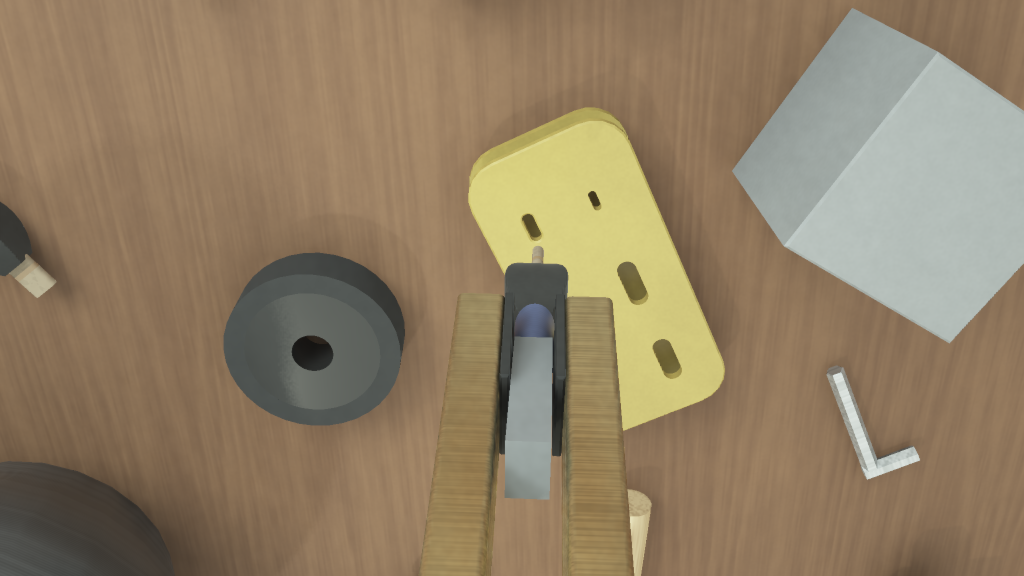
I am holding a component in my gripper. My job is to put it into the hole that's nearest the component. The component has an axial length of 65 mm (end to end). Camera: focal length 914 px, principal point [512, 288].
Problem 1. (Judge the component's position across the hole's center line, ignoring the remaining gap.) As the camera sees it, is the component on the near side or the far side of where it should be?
the near side
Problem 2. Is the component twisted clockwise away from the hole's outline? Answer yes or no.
Yes
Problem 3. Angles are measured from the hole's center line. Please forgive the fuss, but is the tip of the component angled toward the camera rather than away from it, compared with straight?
No
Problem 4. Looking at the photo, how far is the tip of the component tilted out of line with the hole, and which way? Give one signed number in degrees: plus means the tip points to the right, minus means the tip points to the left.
3.4°
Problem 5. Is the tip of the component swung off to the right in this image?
Yes.
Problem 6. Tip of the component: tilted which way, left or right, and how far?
3.4° to the right
